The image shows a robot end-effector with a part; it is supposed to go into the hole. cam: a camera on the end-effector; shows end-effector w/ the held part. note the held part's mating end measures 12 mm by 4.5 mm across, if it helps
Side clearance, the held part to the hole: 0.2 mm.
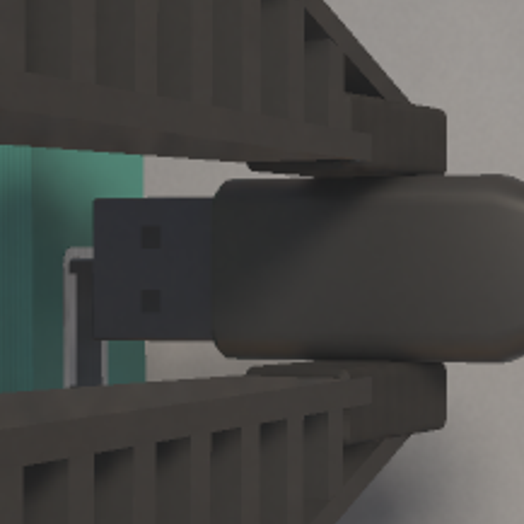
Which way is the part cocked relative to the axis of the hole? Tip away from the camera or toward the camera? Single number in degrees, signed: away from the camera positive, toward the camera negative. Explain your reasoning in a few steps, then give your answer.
Tip at [104, 269]
30 mm back along its center line: [435, 268]
If it were straight, that would be at [431, 260]
The difference has a component of 4.2 px away from the camera
At about 4.59 px/mm, that's 4.2 / 4.59 = 0.9 mm
Its rear end leans asin(0.9 / 30) = 2° that way, so its tip points toward the camera
Answer: -2
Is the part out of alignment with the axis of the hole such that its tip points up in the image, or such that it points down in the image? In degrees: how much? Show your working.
Tip at [104, 269]
30 mm back along its center line: [435, 268]
If it were straight, that would be at [431, 260]
The difference has a component of 7.7 px down in the image
At about 12.5 px/mm, that's 7.7 / 12.5 = 0.6 mm
Its rear end leans asin(0.6 / 30) = 1° that way, so its tip points up in the image
Answer: Up, 1 deg
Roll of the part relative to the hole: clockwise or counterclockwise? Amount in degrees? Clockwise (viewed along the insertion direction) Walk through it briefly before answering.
Across its tip, its midline runs from [104, 339] to [104, 199]
Matched to the hole, that would run from [104, 339] to [105, 199]
So it's rolled about 1° counterclockwise
Answer: Counterclockwise, 1 deg
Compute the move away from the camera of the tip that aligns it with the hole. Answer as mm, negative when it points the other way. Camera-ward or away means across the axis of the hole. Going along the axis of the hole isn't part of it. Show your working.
Tip at [104, 269], hole at [85, 329]
Gap along the axis ≈ 3.5 mm
Pushed straight in, it lands at [69, 270]
Its miss has a component of 15.5 px toward the camera
Scale that way ≈ 6.46 px/mm
Offset = 15.5 / 6.46 = 2.4 mm
Answer: 2.4
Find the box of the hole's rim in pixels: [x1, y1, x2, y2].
[68, 257, 101, 402]
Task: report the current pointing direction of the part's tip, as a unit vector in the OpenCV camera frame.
[-0.95, 0.01, 0.30]
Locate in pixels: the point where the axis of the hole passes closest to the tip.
[120, 328]
